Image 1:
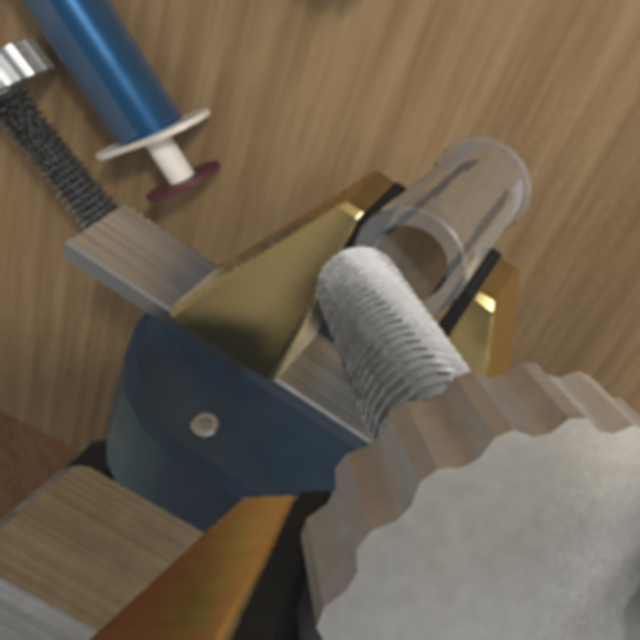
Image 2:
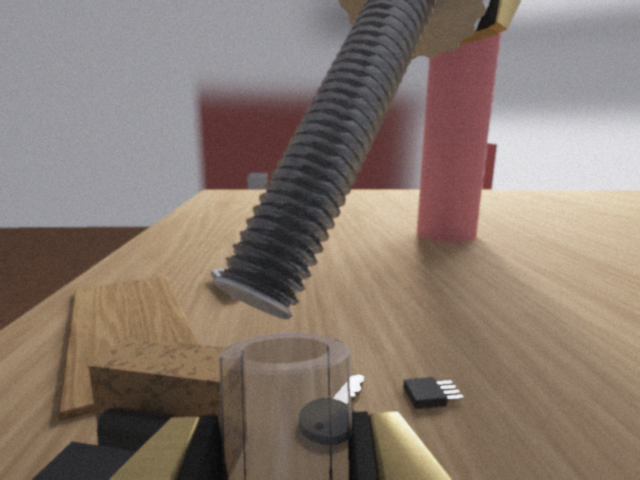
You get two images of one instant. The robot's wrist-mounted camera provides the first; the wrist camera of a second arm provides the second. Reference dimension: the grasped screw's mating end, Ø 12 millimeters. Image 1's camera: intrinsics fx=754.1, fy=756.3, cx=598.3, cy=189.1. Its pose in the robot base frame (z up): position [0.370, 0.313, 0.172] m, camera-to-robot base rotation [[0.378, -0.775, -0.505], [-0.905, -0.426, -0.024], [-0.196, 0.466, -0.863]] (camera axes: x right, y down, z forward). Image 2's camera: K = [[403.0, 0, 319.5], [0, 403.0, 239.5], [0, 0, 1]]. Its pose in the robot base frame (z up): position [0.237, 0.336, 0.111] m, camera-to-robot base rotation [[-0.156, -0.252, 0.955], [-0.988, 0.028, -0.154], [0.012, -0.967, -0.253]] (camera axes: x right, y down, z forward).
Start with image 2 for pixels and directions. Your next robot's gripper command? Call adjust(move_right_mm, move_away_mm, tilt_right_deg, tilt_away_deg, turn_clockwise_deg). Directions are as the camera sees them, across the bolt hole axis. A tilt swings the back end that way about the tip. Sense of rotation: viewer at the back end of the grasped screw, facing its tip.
adjust(4.5, 2.6, -28, -18, 0)
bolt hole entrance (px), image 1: (408, 263)
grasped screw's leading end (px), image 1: (357, 283)
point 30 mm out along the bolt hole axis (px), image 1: (322, 355)
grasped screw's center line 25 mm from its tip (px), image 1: (392, 349)
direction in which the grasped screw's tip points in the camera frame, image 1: [-0.45, -0.21, 0.87]
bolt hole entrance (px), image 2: (285, 349)
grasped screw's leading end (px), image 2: (251, 302)
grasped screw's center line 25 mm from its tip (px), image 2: (325, 155)
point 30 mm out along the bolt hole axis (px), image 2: (279, 140)
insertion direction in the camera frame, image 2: [0.03, 1.00, 0.02]
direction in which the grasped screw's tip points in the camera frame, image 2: [-0.41, 0.86, -0.31]
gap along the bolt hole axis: 7 mm
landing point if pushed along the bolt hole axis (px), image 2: (253, 356)
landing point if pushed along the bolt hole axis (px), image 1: (376, 264)
